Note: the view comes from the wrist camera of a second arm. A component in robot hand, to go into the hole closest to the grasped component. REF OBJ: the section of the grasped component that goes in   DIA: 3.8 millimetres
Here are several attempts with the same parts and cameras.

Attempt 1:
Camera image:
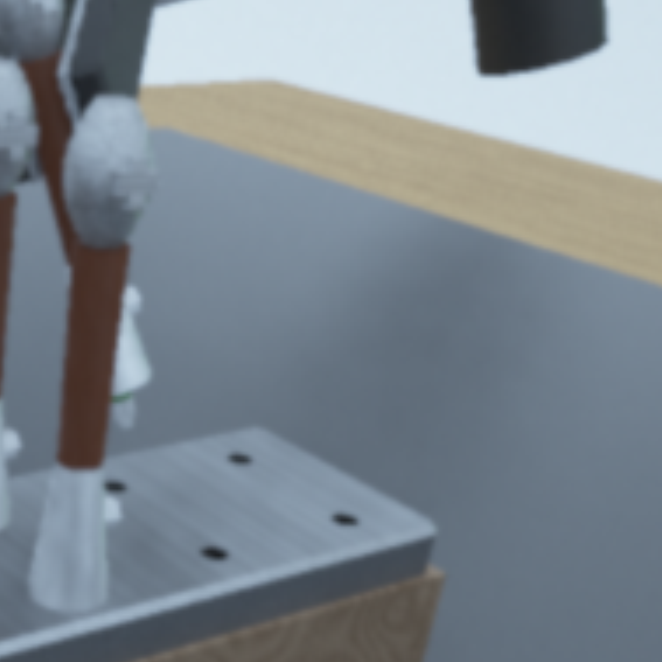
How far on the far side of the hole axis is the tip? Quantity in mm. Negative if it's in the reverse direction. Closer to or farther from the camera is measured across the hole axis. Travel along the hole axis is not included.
1

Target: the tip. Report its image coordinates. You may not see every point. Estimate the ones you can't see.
(126, 426)

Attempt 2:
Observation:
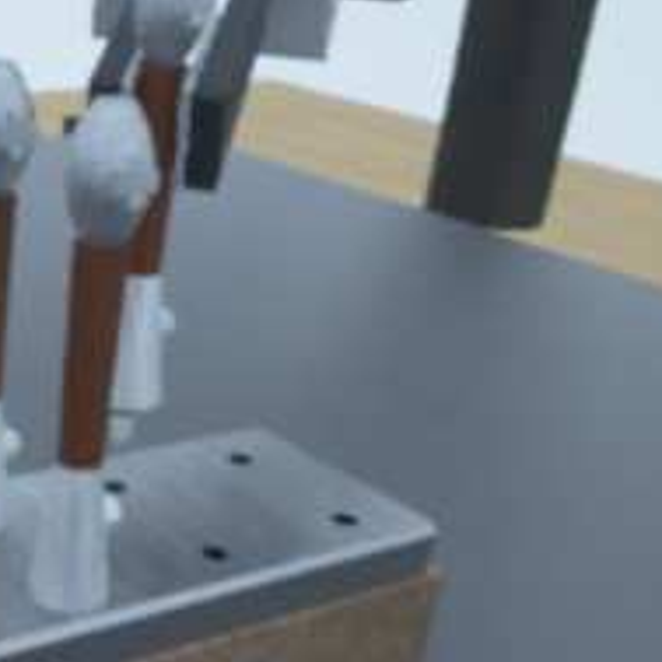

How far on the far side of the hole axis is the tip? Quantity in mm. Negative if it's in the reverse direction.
0

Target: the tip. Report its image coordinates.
(119, 440)

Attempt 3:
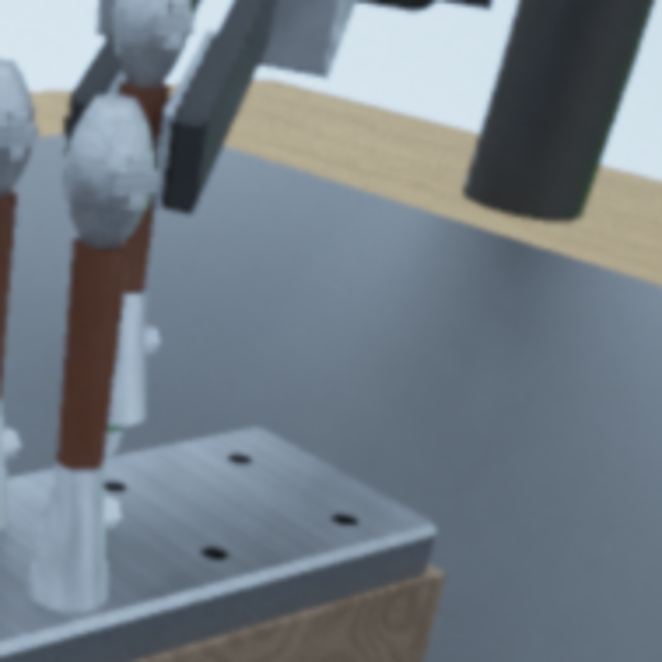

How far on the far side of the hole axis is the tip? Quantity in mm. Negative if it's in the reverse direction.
0

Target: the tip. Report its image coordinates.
(106, 455)

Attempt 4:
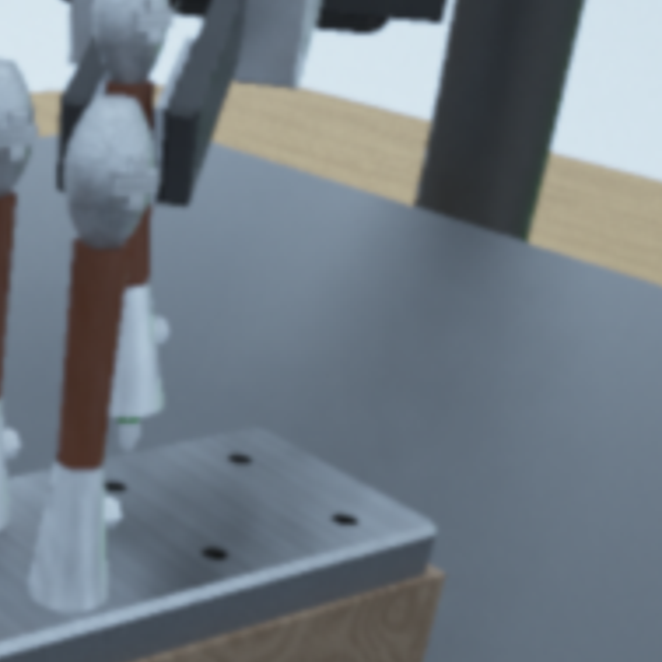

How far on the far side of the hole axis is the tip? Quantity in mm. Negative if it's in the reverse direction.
5

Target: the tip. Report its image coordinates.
(128, 447)

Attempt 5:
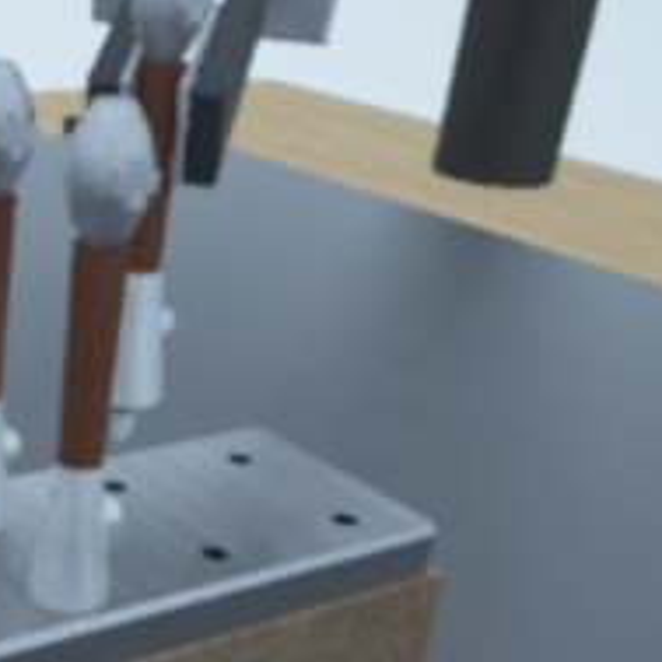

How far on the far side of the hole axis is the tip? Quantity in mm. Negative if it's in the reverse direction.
0

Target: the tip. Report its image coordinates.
(119, 438)

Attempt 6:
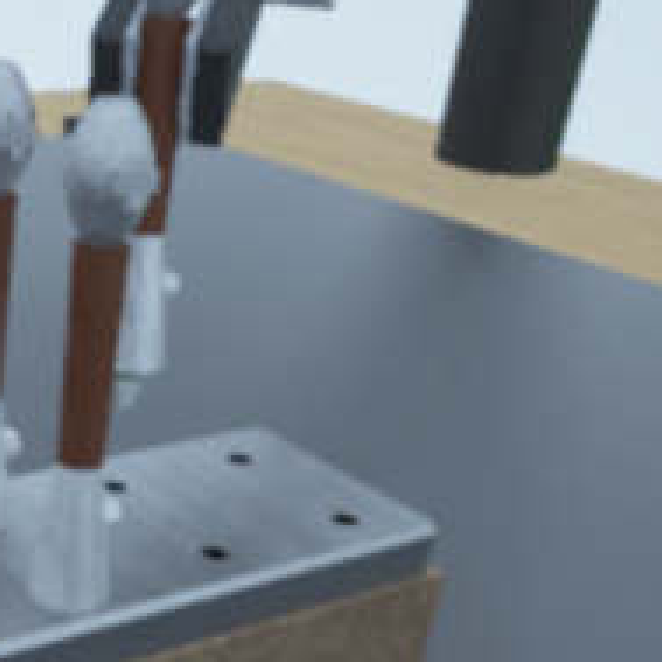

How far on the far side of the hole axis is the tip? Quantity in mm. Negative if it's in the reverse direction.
0

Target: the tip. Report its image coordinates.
(123, 405)
